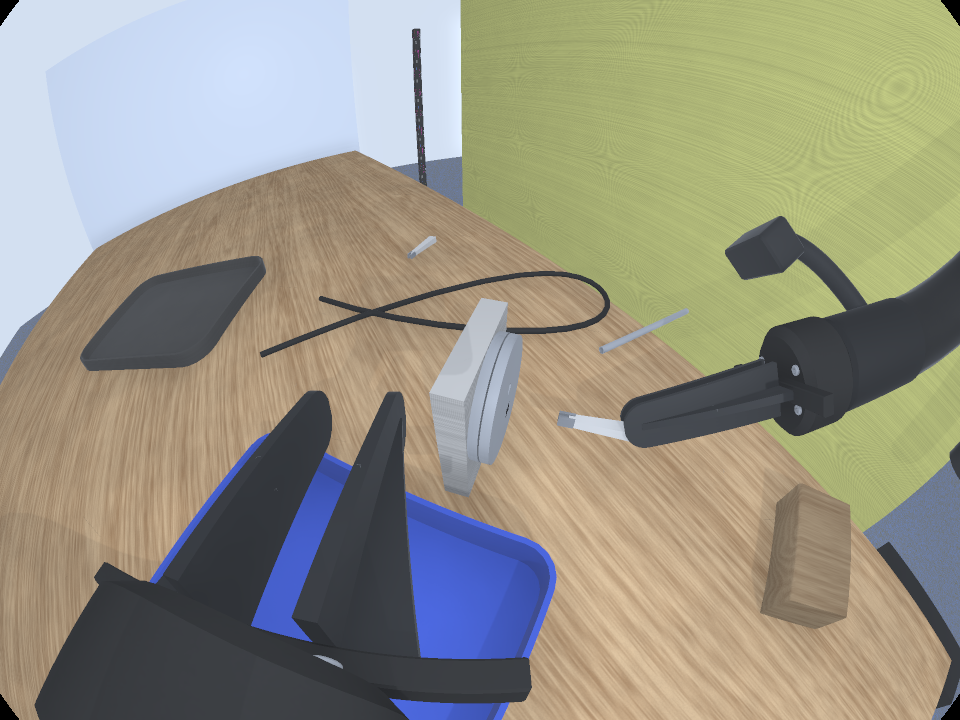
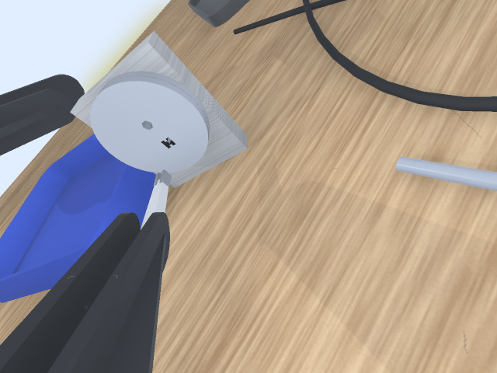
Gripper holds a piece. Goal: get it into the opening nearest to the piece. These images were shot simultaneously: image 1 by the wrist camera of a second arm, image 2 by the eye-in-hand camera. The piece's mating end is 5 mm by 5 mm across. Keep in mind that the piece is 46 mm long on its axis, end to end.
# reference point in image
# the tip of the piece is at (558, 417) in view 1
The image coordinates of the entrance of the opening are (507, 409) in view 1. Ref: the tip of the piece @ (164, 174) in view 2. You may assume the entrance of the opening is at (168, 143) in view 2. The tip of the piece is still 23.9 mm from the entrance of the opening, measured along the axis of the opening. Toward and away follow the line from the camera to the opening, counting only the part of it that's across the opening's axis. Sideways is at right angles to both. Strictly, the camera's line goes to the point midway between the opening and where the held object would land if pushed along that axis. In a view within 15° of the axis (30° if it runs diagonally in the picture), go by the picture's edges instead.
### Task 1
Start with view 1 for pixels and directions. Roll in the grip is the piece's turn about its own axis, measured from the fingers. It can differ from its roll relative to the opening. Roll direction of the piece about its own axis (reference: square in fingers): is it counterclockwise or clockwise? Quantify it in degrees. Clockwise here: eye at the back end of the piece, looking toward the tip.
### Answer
counterclockwise, 30°

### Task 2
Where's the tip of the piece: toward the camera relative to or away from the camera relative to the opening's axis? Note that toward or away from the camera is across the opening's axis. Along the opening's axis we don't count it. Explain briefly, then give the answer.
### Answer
View 1: tip at (558, 417), opening at (507, 409)
View 2: tip at (164, 174), opening at (168, 143)
Let g be the gap along the axis, d the offset away from view 1's camera, and s the offset downward in view 1
s ≈ -1.4 mm
In view 1 it looks 24.0 mm out along the axis: 0.99 g + 0.11 d = 24.0
In view 2 it looks 1.7 mm across the axis (right is positive): 0.99 d + 0.11 s = 1.7
Solving: g = 24.0 mm, d = 1.9 mm
Answer: away
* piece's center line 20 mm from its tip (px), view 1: (599, 426)
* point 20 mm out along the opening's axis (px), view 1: (549, 419)
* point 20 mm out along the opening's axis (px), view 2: (161, 169)
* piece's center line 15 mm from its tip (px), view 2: (158, 198)
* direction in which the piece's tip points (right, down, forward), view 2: [-0.03, -0.74, 0.67]
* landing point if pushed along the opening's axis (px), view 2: (172, 141)
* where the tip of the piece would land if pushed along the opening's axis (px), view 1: (508, 406)

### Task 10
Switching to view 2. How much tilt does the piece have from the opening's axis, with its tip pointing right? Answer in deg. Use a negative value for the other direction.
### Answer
-1
